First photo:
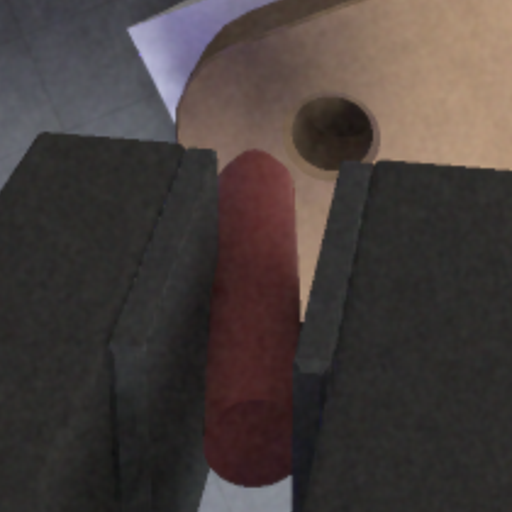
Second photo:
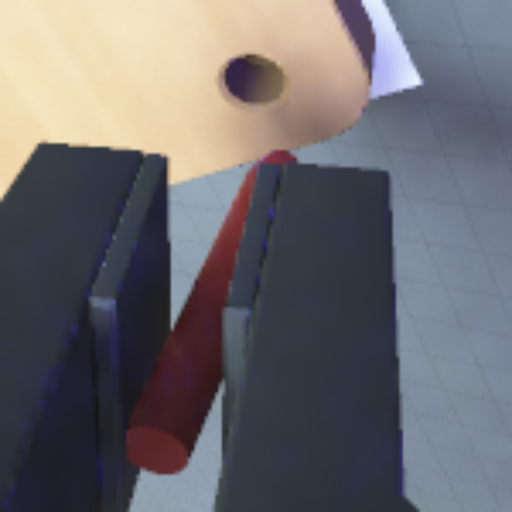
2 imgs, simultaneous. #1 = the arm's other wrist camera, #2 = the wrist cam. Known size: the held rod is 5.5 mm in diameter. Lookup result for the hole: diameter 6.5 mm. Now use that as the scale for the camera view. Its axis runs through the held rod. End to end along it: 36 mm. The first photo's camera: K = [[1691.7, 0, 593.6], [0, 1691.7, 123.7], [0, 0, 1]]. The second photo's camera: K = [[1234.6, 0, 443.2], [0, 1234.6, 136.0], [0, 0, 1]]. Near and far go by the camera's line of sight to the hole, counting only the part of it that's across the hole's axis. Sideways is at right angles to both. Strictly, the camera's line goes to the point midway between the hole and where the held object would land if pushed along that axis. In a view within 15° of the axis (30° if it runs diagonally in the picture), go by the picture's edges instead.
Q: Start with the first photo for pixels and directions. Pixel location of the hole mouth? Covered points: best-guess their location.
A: x=331, y=136
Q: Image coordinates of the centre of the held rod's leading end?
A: x=254, y=170
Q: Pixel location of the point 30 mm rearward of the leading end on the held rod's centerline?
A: x=255, y=384
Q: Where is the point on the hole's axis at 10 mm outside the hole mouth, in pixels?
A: x=316, y=187
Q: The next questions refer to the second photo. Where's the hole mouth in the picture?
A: x=253, y=83
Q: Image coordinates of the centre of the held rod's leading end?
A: x=282, y=163
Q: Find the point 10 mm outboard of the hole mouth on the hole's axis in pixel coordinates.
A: x=239, y=142
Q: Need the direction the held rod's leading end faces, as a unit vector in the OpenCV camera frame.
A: [0.17, -0.59, 0.79]
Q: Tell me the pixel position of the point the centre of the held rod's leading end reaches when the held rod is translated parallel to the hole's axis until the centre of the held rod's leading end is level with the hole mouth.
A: x=294, y=98
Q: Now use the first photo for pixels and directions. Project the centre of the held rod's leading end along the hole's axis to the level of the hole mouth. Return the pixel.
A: x=276, y=116
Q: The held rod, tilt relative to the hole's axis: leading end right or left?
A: Left
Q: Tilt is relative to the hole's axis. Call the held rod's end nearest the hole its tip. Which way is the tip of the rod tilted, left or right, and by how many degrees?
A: Left, 8.6 degrees
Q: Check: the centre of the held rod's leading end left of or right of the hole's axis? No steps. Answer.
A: Left
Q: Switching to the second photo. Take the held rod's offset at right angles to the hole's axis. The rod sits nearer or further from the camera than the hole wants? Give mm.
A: Further, 1 mm.
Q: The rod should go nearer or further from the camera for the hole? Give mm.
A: Nearer, 1 mm.
